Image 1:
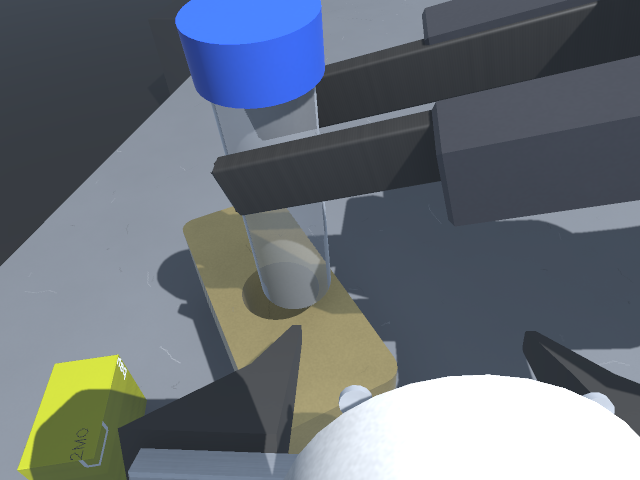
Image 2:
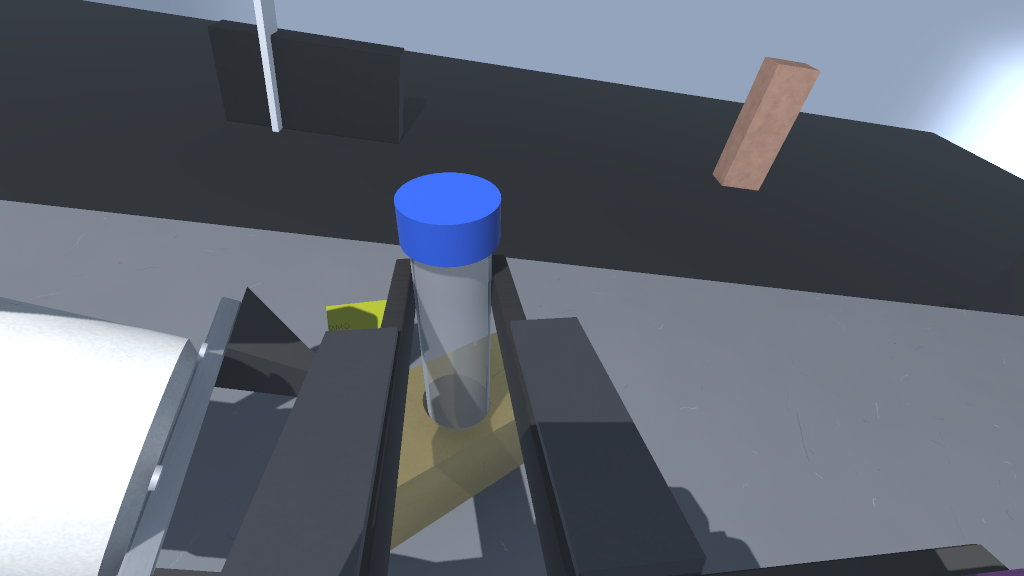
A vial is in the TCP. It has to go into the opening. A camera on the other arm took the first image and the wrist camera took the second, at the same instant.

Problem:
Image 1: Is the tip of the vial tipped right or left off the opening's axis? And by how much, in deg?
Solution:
Right, 1°
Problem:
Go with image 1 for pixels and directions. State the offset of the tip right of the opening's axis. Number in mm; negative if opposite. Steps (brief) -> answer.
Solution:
Tip at (296, 281), opening at (280, 289)
Gap along the axis ≈ 4.2 mm
Pushed straight in, it lands at (297, 289)
Its miss has a component of 17.0 px right
Scale that way ≈ 2.86 px/mm
Offset = 17.0 / 2.86 = 5.9 mm
Final answer: 5.9
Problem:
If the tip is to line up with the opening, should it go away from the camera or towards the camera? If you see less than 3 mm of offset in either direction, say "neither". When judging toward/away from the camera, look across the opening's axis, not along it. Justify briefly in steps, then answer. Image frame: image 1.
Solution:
Image 1: tip at (296, 281), opening at (280, 289)
Image 2: tip at (458, 405), opening at (456, 399)
Let g be the gap along the axis, d the offset away from image 1's camera, and s the offset to the right in image 1
s ≈ 6.0 mm
In image 1 it looks 1.6 mm out along the axis: 0.68 g + 0.73 d - 0.02 s = 1.6
In image 2 it looks 1.0 mm across the axis (right is positive): 0.91 d + 0.41 s = 1.0
Solving: g = 4.3 mm, d = -1.6 mm
Final answer: neither
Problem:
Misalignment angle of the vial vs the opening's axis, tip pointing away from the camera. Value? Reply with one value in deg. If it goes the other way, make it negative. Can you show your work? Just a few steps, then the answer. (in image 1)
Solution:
If it were straight, the vial would be seen about 43° from end-on
It's seen about 36° from end-on
Its top leans 43 - 36 = 7° towards the camera, so its tip points away from the camera
Final answer: 7
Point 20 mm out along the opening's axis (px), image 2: (461, 366)
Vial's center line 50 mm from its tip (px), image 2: (453, 309)
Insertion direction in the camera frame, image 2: [-0.15, 0.77, 0.62]
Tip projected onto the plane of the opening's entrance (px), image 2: (457, 412)
